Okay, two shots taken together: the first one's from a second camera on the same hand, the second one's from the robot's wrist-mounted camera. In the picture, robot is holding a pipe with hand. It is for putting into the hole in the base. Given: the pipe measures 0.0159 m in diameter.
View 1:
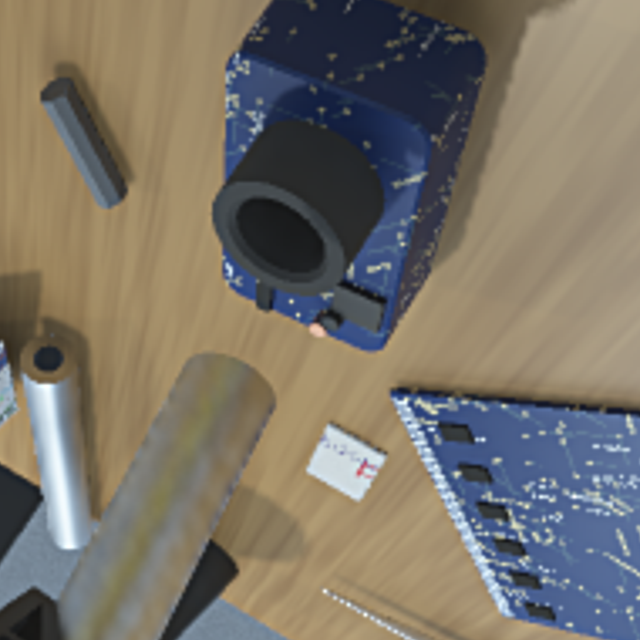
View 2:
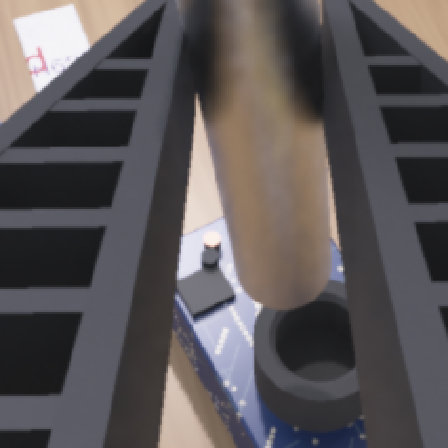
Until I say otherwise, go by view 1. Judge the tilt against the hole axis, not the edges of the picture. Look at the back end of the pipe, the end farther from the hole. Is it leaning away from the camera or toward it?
Toward it
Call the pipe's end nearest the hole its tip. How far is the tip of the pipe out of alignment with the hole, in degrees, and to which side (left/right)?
5 degrees, left
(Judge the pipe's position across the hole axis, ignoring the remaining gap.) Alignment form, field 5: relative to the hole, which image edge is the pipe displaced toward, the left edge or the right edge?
Right edge
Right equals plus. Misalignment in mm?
6.5 mm
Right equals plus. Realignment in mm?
-6.5 mm
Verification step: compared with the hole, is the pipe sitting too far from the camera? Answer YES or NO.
YES
